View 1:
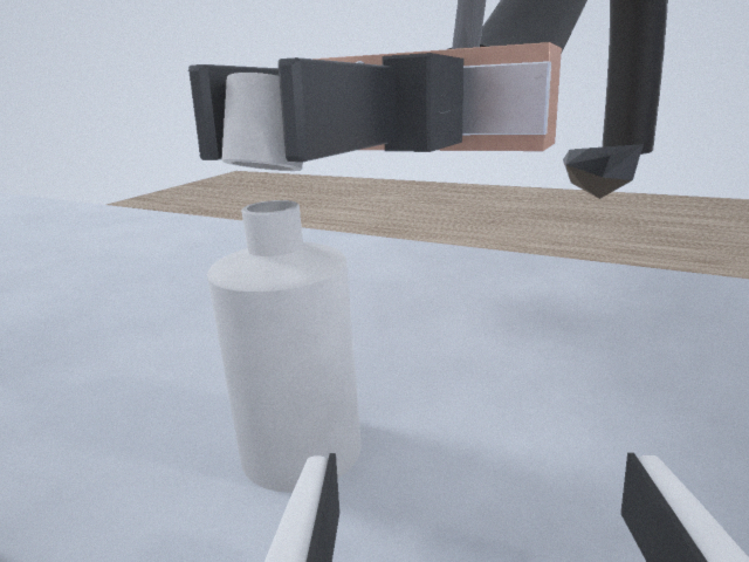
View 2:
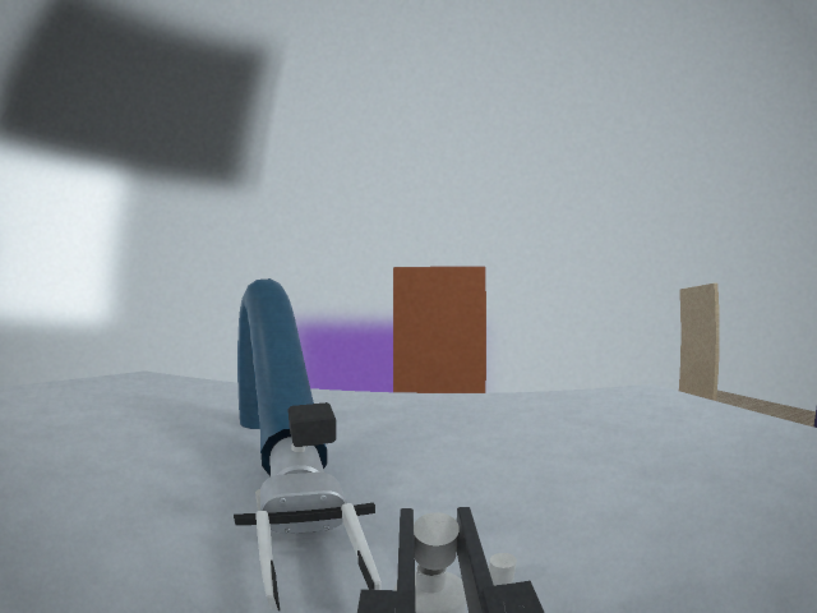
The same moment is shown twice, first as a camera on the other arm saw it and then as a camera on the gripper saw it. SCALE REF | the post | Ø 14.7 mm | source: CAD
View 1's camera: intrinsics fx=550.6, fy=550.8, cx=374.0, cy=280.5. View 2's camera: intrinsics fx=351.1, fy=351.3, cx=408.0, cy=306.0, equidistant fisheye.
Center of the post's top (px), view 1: (270, 206)
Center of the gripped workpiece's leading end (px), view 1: (262, 166)
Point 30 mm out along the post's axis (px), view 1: (254, 83)
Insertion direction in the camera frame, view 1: [0.06, 0.93, 0.36]
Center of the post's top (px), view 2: (431, 568)
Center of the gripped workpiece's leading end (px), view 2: (435, 553)
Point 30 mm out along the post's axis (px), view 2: (433, 519)
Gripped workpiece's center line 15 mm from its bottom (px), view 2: (435, 535)
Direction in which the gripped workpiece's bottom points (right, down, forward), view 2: [0.02, 0.97, 0.25]
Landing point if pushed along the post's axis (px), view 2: (434, 569)
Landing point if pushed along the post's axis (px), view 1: (267, 205)
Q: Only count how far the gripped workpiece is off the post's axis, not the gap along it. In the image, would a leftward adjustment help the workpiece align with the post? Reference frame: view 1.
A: No
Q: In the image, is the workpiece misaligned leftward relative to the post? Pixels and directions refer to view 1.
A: Yes
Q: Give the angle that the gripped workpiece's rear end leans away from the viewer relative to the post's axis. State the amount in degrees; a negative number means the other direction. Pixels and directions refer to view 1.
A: +14
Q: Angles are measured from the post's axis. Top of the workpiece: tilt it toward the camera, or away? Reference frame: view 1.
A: Toward
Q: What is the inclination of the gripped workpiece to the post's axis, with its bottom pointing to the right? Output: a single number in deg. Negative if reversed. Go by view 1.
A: -11
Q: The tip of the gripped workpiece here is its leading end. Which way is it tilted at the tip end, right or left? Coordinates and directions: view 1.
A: left
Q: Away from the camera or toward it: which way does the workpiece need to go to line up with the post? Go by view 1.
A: toward
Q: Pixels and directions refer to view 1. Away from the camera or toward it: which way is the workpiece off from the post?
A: away
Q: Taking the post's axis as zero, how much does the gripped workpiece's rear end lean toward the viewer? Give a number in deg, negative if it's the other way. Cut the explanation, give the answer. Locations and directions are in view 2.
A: +18
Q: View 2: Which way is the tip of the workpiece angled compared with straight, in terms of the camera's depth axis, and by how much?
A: Away from the camera, 18°
